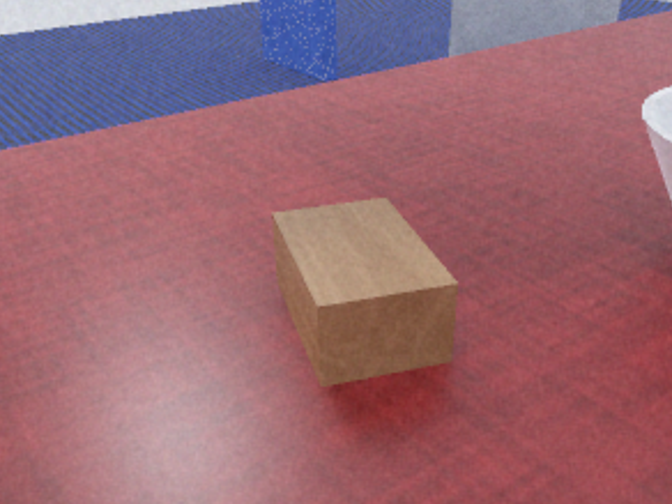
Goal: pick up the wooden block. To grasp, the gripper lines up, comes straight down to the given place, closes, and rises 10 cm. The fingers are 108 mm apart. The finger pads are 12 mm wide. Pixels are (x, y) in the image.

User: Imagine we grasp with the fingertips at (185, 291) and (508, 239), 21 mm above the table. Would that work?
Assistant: Yes
